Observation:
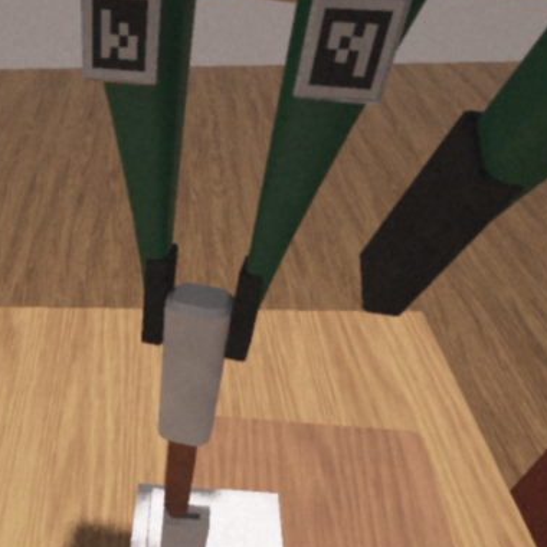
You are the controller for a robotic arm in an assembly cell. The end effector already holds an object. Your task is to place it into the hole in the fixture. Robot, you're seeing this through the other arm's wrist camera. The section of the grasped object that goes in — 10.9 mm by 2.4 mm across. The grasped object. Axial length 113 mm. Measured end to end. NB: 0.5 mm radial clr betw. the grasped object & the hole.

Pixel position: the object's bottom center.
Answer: [174, 517]
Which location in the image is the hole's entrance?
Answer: [186, 514]
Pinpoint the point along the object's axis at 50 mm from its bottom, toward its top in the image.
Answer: [183, 441]
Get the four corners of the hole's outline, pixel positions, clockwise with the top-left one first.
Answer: [173, 510], [200, 513], [199, 519], [172, 516]
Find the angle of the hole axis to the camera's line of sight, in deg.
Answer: 35°
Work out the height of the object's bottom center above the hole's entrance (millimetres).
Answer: 0.2 mm
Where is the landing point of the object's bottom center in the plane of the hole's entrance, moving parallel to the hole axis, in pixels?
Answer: [174, 517]
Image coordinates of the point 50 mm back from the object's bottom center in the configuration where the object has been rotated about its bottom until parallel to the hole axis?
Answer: [183, 441]
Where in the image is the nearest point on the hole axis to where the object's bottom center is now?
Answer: [186, 514]
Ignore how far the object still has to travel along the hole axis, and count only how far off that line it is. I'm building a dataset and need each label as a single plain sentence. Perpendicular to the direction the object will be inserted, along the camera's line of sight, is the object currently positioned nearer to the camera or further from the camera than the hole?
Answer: It is positioned nearer to the camera.
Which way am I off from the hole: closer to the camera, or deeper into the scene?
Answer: Closer to the camera.
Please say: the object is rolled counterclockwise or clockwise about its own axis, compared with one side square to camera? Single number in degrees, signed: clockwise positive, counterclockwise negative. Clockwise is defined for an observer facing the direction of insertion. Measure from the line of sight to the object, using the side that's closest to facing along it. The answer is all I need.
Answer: 9
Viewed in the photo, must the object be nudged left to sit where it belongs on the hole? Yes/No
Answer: No
